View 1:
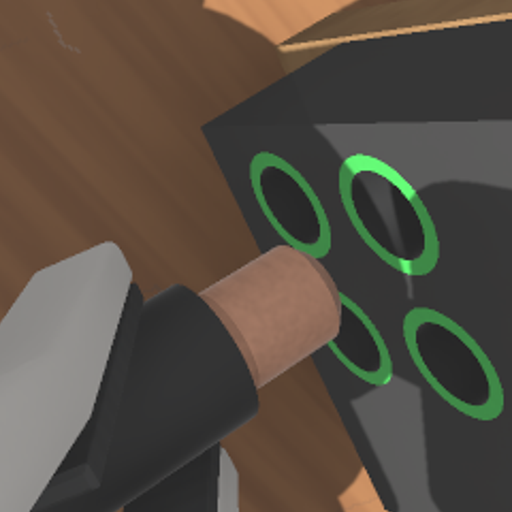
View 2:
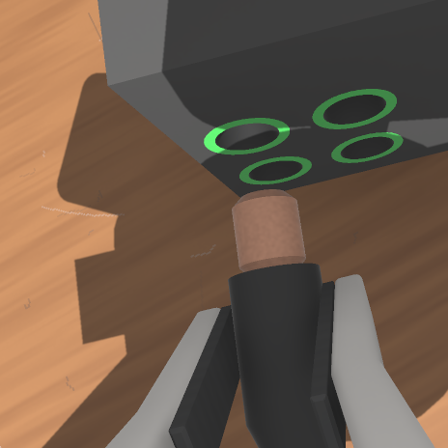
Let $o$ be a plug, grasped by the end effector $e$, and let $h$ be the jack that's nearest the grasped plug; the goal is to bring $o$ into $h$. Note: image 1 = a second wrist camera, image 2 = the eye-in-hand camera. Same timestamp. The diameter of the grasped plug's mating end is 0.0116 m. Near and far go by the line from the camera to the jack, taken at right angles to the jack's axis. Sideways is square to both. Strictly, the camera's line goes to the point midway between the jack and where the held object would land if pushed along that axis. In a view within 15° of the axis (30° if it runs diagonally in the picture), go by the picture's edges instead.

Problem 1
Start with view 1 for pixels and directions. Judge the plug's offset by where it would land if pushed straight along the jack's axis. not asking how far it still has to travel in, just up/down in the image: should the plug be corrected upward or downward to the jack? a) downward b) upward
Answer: b
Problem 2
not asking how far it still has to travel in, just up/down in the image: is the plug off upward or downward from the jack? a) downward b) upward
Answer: a
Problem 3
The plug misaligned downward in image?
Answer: Yes
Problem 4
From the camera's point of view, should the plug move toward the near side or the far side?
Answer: Toward the far side.
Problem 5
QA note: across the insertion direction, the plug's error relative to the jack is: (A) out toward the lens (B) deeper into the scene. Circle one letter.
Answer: A
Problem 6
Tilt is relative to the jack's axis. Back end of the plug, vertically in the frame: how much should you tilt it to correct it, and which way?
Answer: 3.1°, down
